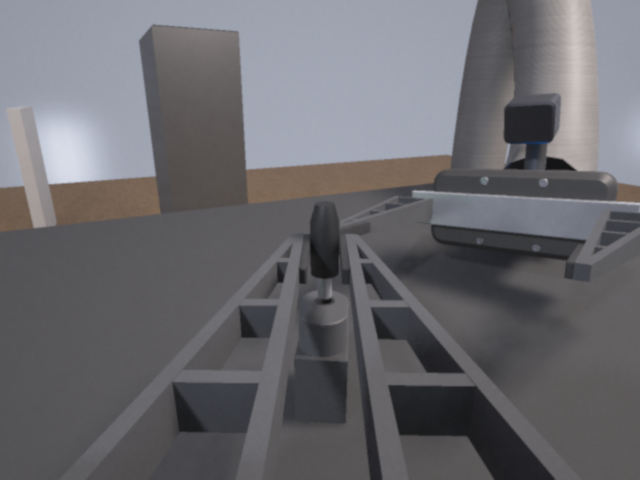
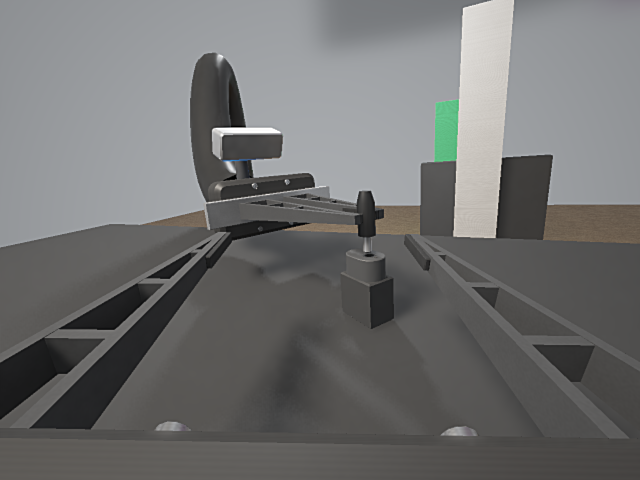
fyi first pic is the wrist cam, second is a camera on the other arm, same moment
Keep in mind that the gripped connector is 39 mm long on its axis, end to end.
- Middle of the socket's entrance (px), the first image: [324, 300]
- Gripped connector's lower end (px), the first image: [324, 297]
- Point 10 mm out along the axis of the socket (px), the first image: [325, 278]
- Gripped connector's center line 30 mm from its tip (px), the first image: [324, 226]
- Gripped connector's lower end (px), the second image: [367, 251]
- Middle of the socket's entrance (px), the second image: [369, 255]
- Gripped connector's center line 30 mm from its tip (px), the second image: [365, 205]
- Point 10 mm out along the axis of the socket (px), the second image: [368, 240]
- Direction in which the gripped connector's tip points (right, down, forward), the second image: [0.09, 0.97, 0.22]
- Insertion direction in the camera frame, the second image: [0.08, 0.97, 0.25]
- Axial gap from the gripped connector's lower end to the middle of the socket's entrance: 2.0 mm
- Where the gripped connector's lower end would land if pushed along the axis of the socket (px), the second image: [367, 255]
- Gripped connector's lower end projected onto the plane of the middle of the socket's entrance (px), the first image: [324, 302]
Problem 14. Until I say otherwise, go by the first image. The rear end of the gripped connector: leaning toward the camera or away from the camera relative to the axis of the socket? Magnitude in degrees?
Toward, 2°
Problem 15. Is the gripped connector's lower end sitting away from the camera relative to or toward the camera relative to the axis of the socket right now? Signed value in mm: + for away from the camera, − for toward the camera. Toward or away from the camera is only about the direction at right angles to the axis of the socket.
-1.2
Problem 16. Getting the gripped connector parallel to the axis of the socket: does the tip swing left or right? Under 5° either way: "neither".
neither
